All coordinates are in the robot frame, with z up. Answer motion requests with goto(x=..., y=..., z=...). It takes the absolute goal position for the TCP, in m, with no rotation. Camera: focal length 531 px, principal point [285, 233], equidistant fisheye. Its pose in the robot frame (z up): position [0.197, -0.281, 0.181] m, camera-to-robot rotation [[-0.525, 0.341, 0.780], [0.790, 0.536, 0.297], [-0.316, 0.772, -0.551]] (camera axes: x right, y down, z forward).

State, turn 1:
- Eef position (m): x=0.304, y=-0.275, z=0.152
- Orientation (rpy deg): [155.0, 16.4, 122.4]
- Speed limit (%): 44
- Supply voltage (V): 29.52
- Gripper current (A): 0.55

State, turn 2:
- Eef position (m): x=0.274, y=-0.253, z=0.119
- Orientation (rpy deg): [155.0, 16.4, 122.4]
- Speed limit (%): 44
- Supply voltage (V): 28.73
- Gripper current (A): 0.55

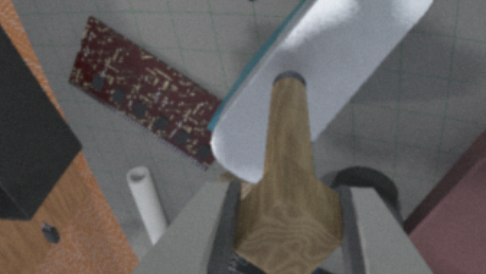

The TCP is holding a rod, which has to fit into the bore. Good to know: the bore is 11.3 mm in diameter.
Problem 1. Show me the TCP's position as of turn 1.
x=0.304, y=-0.275, z=0.152

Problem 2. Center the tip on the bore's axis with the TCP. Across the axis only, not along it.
goto(x=0.275, y=-0.252, z=0.120)

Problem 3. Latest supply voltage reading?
28.73 V
